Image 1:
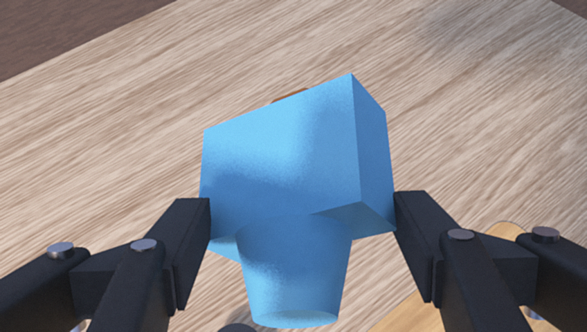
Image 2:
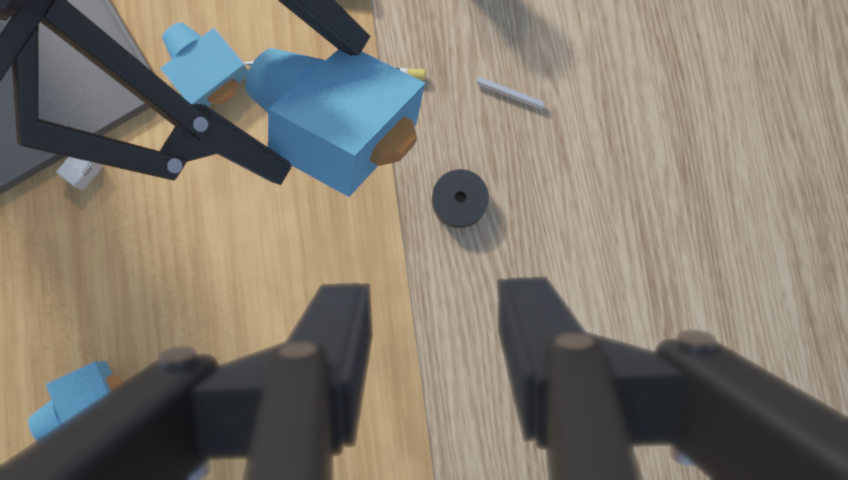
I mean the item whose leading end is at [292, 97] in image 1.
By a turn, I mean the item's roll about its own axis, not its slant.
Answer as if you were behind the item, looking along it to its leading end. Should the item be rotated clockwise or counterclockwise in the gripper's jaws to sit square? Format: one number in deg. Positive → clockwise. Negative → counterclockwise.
31
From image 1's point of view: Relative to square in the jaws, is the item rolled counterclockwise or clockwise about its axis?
Counterclockwise
